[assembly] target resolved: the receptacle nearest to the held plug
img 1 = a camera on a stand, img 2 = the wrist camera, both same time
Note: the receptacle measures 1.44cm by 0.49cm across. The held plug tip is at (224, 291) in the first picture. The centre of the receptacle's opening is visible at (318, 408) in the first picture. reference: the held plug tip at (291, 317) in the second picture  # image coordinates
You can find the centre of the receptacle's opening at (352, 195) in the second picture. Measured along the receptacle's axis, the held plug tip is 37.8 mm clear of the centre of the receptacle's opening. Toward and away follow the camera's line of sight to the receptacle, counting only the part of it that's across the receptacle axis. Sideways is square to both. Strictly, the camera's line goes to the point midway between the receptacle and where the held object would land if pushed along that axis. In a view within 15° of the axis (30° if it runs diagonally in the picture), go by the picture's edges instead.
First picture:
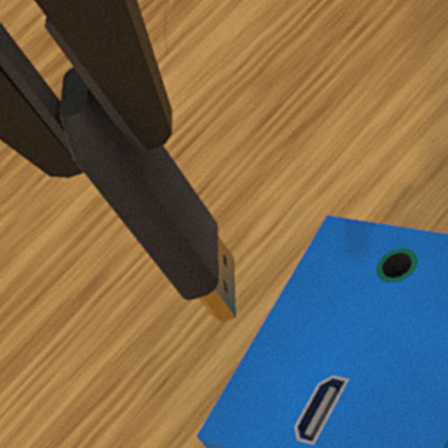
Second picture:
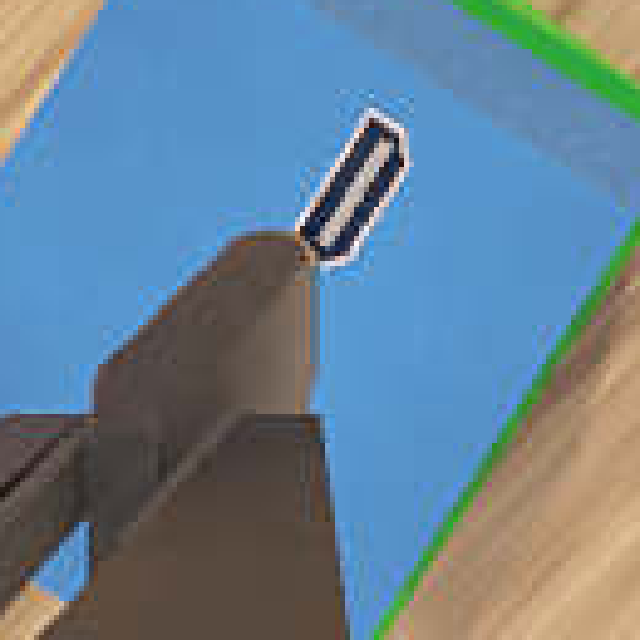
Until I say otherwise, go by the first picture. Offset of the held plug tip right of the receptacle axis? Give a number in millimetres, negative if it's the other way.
-2
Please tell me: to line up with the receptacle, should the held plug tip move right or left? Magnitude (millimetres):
right, 2 mm
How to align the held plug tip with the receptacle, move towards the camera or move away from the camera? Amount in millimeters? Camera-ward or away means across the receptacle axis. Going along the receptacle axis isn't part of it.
towards, 2 mm
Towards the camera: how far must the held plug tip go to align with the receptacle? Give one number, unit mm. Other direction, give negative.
2
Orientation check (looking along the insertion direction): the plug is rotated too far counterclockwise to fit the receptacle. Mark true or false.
True
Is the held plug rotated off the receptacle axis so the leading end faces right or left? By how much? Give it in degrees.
0 degrees
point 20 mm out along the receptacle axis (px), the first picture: (278, 351)
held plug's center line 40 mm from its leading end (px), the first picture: (107, 134)
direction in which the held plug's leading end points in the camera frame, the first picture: [0.33, 0.56, 0.76]
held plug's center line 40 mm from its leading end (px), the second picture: (160, 473)
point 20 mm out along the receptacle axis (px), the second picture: (307, 246)
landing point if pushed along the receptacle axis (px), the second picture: (379, 210)
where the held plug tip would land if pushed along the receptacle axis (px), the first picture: (306, 406)
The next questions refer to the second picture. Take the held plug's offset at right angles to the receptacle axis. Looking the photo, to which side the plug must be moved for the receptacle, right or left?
Left
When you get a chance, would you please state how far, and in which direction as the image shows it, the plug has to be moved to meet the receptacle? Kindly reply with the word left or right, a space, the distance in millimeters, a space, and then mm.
left 3 mm
